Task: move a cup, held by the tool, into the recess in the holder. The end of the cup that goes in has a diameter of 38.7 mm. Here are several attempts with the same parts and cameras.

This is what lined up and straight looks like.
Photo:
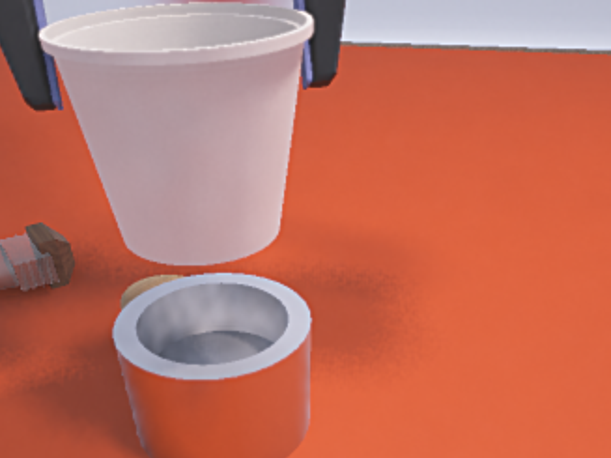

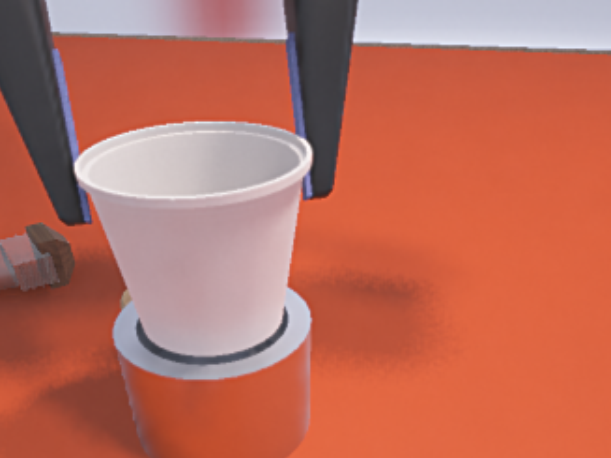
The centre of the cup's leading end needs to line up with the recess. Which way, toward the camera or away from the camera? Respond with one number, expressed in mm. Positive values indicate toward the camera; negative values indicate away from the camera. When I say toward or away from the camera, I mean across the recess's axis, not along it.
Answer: 0.2
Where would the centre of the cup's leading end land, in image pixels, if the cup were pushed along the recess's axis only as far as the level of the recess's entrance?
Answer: (213, 319)

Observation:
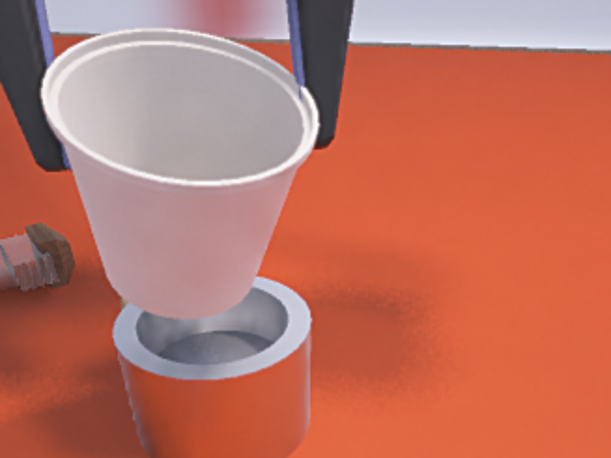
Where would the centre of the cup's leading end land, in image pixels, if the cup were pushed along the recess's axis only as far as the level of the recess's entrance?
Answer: (189, 321)

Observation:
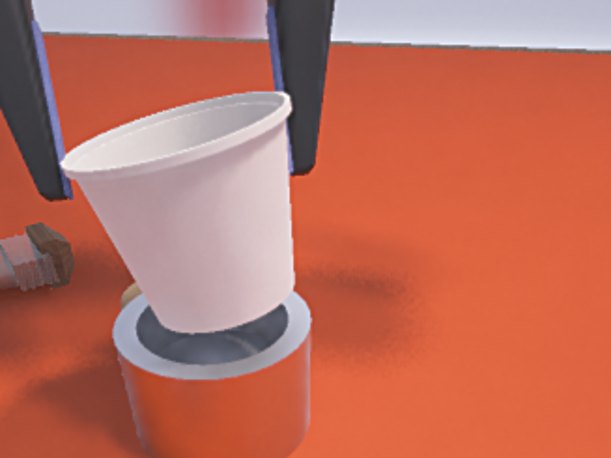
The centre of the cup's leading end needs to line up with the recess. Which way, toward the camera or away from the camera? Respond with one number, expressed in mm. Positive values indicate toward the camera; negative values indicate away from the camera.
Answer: 0.9
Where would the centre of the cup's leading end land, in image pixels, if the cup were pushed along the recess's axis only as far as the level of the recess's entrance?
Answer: (227, 317)

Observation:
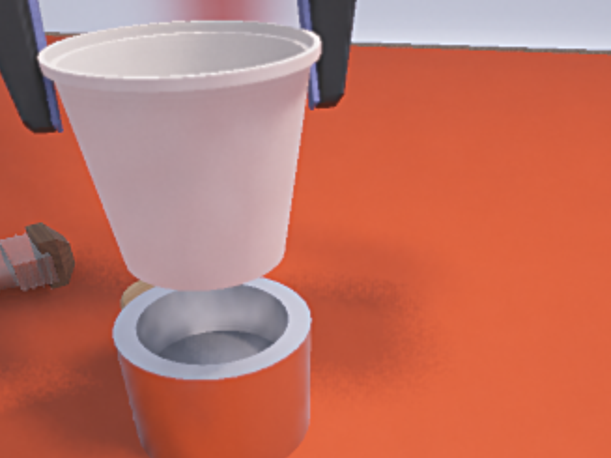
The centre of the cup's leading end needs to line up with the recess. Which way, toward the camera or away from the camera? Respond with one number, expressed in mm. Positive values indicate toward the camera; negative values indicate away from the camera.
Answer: -7.2
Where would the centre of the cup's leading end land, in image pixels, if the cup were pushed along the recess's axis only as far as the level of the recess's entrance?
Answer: (214, 334)

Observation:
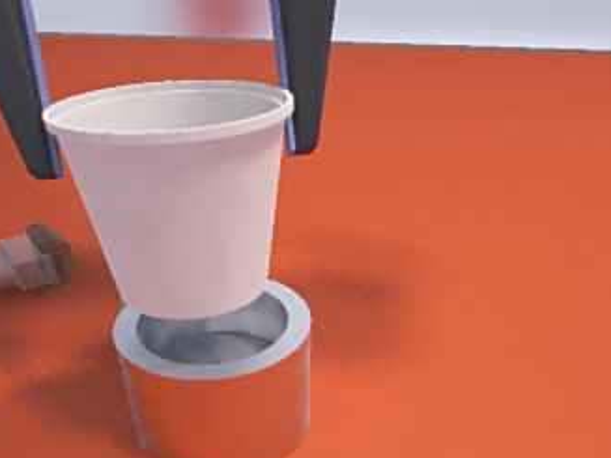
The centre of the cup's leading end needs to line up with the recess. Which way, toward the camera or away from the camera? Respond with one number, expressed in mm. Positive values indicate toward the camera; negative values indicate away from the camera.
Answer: -0.1
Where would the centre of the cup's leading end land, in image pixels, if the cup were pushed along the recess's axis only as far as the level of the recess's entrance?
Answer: (199, 321)

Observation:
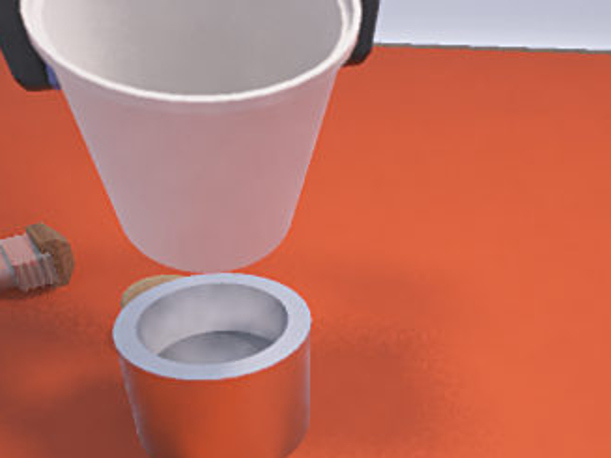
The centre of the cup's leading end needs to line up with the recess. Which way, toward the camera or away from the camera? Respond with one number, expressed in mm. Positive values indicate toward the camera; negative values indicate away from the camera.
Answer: -11.6
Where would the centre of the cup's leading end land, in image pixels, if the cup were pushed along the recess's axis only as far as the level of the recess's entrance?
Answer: (221, 342)

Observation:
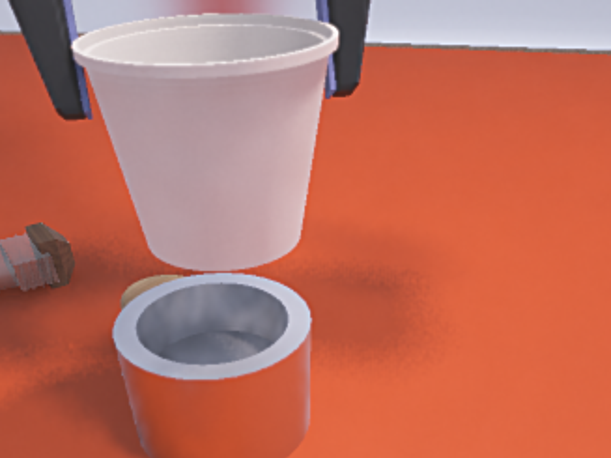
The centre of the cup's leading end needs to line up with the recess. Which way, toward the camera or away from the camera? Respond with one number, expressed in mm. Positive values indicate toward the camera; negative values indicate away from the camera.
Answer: 1.2
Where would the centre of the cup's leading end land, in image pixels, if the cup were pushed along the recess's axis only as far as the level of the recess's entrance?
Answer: (231, 316)
